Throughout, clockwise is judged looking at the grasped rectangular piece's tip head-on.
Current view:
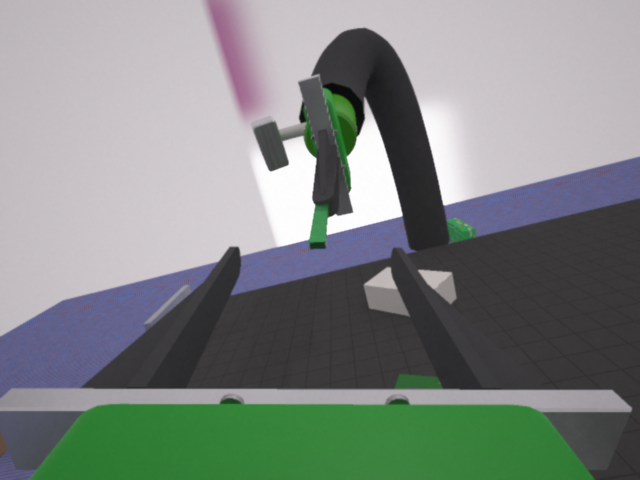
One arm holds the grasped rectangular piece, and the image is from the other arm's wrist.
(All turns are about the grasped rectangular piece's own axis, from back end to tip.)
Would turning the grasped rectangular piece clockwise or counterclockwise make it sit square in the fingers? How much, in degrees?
11° counterclockwise
